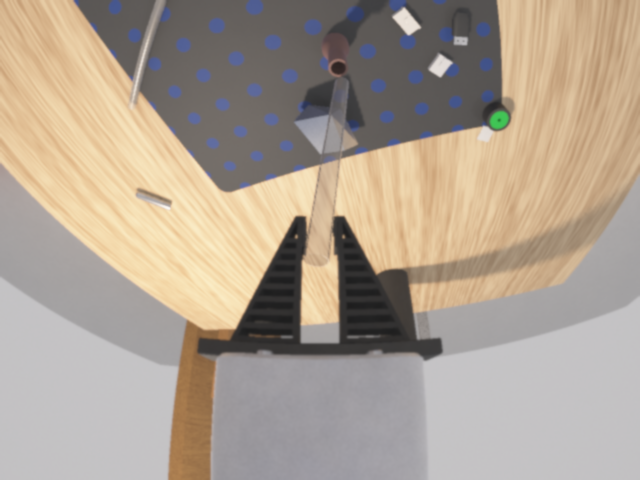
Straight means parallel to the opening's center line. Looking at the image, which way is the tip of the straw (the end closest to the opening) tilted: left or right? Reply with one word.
right

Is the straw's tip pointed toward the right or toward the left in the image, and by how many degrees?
Toward the right, 6.8°

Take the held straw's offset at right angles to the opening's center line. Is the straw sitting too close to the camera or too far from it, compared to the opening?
Too far
